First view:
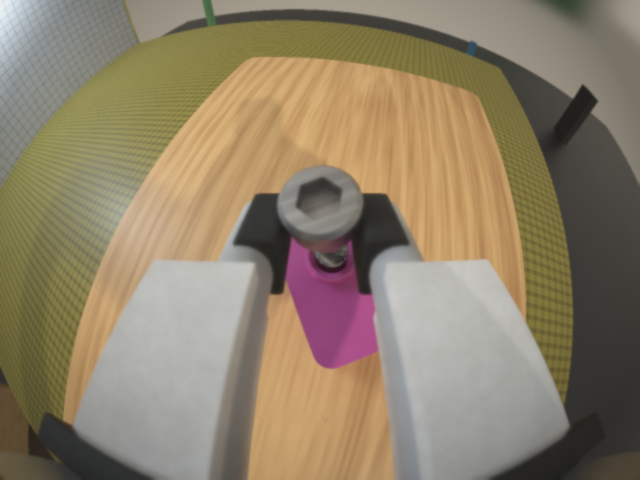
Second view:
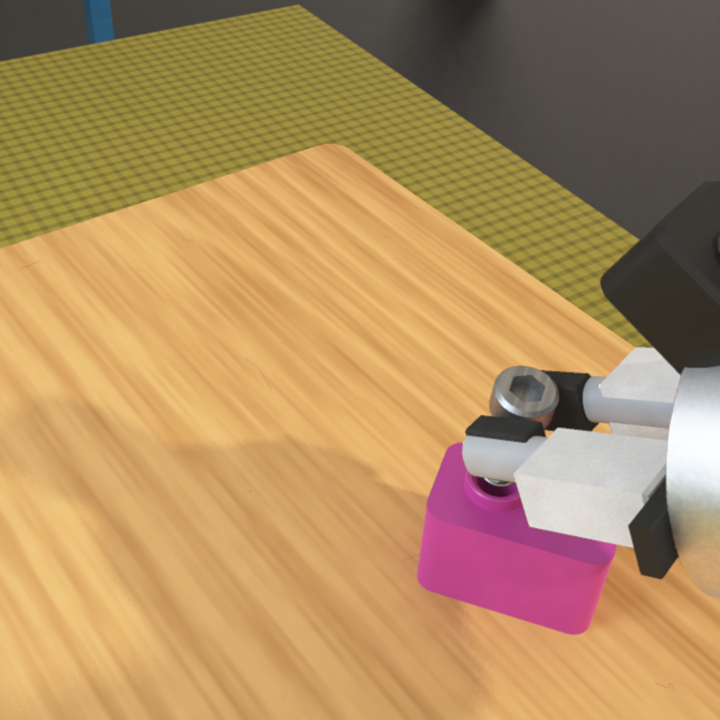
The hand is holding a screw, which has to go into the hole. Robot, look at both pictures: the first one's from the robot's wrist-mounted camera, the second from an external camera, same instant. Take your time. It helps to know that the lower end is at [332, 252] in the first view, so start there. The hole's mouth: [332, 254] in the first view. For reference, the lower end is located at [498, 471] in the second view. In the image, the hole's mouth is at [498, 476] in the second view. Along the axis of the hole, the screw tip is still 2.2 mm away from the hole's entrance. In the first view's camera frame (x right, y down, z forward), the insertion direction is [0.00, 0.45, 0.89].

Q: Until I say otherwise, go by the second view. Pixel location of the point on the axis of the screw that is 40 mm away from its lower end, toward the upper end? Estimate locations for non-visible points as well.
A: [525, 394]
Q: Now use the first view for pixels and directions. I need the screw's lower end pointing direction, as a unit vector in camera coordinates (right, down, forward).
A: [0.11, 0.32, 0.94]
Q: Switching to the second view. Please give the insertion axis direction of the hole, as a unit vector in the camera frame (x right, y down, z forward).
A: [-0.05, 0.75, 0.66]
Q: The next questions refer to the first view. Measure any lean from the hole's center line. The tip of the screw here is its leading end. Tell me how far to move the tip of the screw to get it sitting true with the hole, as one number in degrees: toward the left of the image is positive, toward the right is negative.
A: 5.2°
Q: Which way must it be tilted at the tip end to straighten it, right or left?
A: left
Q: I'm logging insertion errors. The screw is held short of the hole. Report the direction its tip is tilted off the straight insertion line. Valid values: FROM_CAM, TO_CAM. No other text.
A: FROM_CAM
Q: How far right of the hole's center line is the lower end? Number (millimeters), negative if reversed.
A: 0
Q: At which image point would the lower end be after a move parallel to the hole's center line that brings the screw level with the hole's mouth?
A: [331, 254]
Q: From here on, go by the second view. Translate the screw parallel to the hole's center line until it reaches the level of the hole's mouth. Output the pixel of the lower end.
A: [497, 476]
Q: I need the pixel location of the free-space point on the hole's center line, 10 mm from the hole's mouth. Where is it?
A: [502, 454]
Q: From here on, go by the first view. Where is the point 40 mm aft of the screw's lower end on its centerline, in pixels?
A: [320, 203]
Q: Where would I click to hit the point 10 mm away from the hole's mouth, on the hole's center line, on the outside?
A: [333, 243]
